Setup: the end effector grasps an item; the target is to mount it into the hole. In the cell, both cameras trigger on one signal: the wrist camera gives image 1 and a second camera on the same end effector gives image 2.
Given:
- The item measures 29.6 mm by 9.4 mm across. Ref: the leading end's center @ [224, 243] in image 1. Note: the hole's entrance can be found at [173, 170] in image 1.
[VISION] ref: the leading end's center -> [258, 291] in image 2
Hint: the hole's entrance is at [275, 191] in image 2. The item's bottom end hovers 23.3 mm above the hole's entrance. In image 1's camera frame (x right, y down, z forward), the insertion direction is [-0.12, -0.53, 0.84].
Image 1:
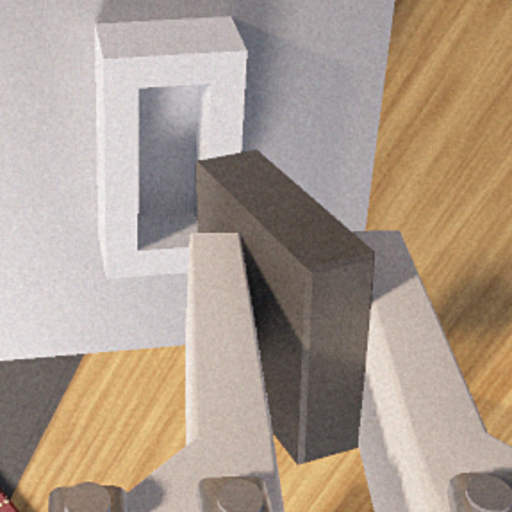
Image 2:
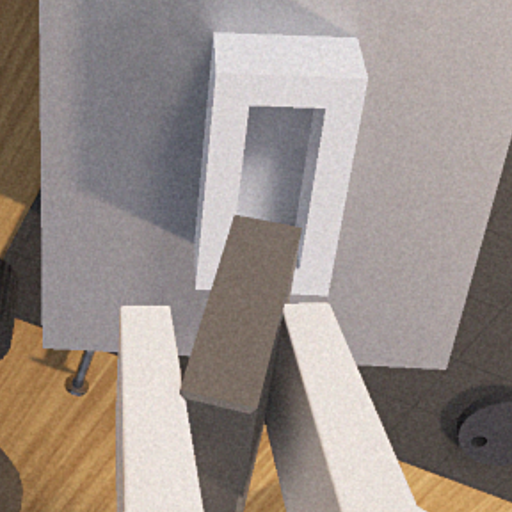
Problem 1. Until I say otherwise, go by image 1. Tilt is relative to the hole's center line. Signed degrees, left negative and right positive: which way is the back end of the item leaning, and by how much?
+15°

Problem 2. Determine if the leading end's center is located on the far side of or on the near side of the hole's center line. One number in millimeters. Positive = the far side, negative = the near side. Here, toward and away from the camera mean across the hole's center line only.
0

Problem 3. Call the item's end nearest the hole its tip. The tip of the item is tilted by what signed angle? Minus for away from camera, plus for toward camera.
-3°

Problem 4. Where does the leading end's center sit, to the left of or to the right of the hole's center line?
right
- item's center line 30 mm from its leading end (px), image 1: [324, 350]
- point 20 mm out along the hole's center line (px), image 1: [193, 241]
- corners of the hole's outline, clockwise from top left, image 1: [138, 88], [211, 83], [204, 246], [137, 251]
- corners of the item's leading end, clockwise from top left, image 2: [239, 215], [297, 227], [275, 359], [223, 348]
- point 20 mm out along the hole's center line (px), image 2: [285, 270]
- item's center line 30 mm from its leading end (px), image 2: [214, 453]
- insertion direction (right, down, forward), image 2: [0.08, -0.61, 0.79]
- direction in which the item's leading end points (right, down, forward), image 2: [0.31, -0.67, 0.68]
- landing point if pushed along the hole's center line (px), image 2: [249, 198]
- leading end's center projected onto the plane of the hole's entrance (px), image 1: [196, 160]
